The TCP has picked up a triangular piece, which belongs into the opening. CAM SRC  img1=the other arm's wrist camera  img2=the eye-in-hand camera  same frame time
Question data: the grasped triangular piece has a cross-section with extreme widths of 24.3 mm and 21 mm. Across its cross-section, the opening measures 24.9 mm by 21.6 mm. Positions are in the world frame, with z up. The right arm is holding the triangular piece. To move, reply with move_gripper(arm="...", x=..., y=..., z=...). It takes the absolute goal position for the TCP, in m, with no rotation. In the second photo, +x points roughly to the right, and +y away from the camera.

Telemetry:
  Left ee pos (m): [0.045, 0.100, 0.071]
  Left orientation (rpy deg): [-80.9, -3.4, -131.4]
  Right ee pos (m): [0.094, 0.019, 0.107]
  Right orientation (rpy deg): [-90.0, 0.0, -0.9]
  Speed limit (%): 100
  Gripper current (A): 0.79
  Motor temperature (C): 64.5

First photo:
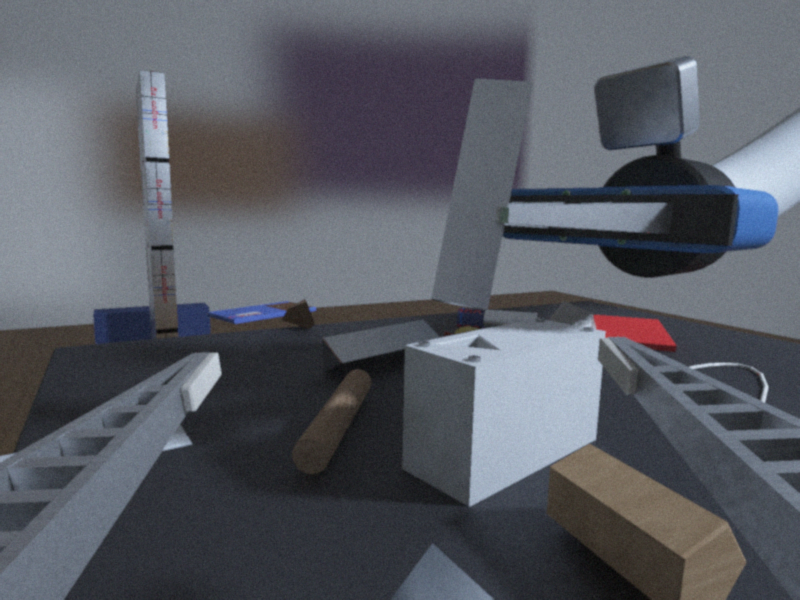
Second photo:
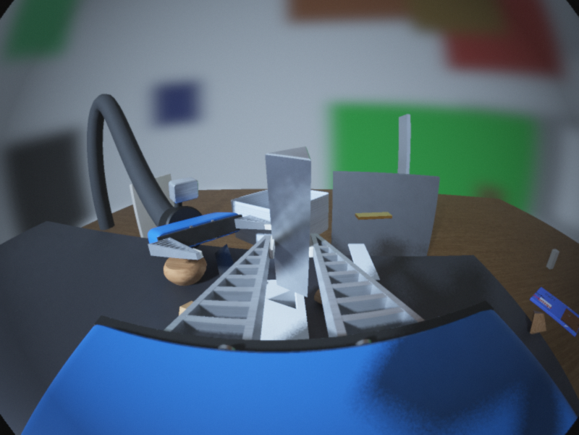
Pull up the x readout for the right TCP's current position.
0.094 m

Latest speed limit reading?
100%

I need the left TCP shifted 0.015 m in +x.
move_gripper(arm="left", x=0.060, y=0.100, z=0.071)

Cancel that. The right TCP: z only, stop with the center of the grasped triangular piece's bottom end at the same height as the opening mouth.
move_gripper(arm="right", x=0.094, y=0.019, z=0.093)
